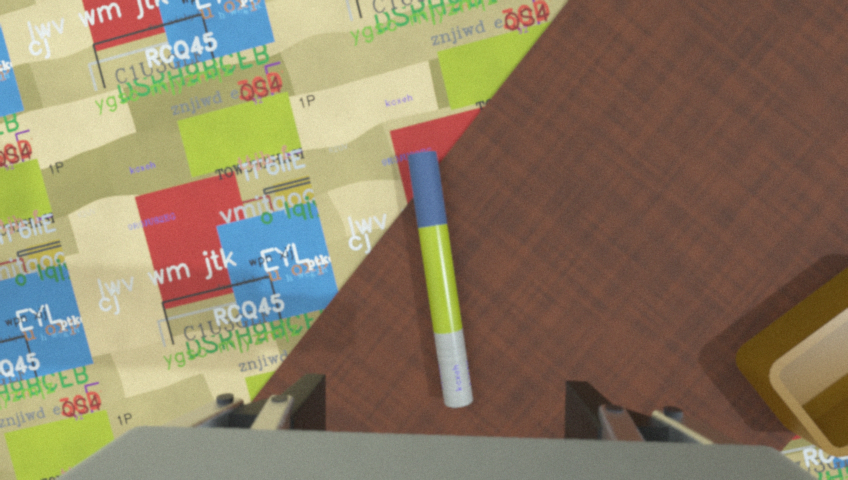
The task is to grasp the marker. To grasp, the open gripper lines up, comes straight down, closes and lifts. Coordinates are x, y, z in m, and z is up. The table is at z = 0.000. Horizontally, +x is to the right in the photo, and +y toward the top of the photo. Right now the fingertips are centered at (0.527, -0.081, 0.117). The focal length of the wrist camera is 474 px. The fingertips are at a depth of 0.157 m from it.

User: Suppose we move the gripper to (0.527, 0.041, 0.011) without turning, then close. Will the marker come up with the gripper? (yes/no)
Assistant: no

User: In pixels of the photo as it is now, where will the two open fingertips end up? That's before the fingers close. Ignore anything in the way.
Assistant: (372, 112) and (517, 112)

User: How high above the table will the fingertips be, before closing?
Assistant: 0.011 m

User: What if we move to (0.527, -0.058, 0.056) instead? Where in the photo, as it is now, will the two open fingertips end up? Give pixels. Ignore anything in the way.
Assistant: (359, 306) and (531, 309)

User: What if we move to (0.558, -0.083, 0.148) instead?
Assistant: (411, 464) and (714, 475)

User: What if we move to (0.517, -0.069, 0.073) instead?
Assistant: (327, 341) and (513, 345)

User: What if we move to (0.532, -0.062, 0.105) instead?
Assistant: (348, 343) and (572, 348)

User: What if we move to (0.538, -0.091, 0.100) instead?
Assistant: (366, 418) and (583, 425)

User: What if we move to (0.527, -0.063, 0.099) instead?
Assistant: (337, 343) and (553, 349)
